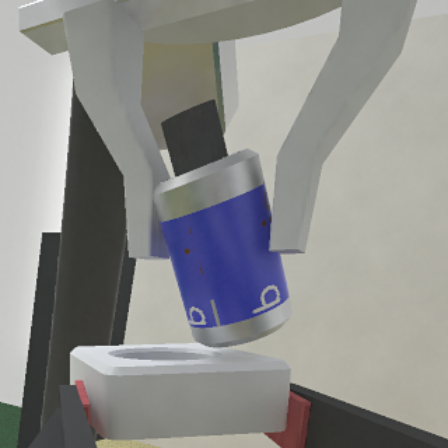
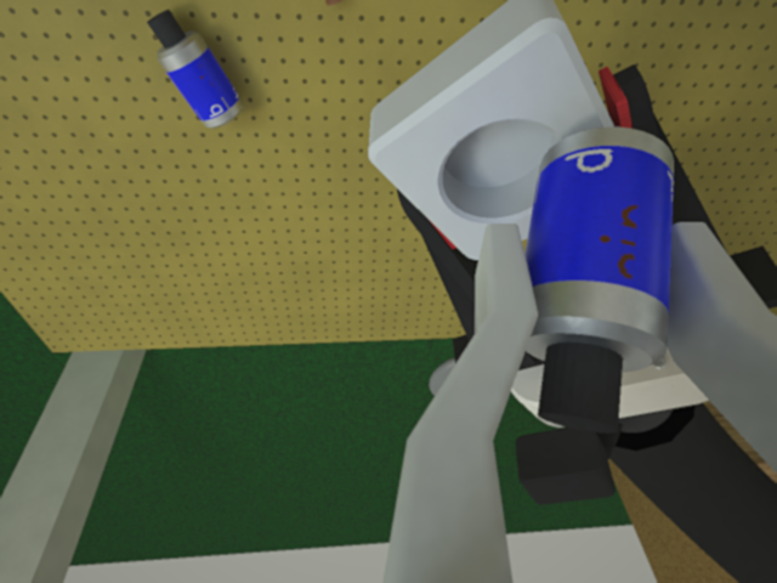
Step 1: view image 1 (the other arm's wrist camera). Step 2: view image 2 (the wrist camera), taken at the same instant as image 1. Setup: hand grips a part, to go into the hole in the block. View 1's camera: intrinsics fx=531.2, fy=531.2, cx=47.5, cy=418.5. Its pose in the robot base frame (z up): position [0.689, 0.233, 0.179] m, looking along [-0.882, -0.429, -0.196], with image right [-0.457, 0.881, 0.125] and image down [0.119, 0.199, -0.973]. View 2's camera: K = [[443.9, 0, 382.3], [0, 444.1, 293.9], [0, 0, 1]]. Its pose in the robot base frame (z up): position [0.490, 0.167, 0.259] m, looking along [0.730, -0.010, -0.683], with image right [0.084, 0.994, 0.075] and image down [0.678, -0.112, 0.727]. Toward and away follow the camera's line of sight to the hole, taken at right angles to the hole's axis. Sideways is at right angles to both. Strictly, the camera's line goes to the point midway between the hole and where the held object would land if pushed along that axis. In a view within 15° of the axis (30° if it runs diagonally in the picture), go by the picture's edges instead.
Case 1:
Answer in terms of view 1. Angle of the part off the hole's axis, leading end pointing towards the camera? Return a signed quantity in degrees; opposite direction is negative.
-12
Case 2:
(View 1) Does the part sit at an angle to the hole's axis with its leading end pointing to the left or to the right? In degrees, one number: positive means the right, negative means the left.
17
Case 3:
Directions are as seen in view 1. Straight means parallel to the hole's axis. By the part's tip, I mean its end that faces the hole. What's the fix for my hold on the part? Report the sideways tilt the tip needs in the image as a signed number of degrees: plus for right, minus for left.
-17°
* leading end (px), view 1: (242, 331)
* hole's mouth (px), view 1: (163, 353)
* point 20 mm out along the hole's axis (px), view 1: (166, 275)
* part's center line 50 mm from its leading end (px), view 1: (191, 127)
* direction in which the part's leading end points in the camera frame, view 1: [0.36, 0.88, 0.33]
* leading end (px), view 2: (602, 163)
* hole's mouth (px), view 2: (502, 177)
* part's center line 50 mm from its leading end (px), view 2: (578, 403)
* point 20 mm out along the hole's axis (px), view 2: (515, 240)
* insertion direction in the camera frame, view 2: [0.02, -0.80, 0.60]
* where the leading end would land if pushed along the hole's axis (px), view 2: (595, 146)
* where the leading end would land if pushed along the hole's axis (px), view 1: (241, 353)
